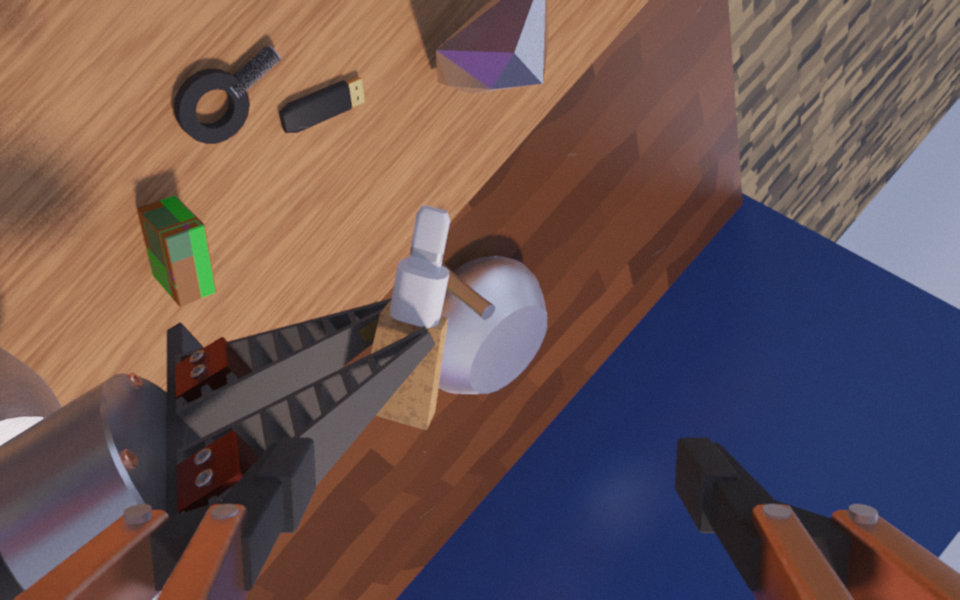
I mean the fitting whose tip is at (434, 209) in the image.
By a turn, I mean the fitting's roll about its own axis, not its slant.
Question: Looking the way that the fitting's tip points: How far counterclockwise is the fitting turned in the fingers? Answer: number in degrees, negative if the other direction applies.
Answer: 31

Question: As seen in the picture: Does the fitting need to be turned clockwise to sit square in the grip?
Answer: No

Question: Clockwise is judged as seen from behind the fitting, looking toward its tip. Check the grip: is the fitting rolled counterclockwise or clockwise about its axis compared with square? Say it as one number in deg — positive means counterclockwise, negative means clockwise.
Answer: 31

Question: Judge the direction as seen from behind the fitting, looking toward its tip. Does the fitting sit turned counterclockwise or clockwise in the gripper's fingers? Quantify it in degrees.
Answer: Counterclockwise, 31°
